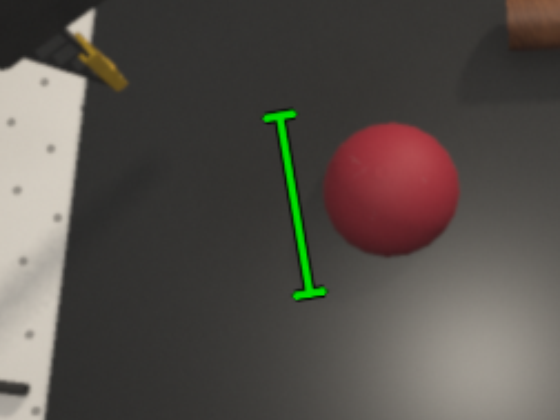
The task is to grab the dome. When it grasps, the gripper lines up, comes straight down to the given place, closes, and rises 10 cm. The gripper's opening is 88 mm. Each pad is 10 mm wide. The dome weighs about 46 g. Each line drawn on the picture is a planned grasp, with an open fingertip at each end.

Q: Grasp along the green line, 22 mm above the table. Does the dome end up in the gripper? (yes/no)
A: no
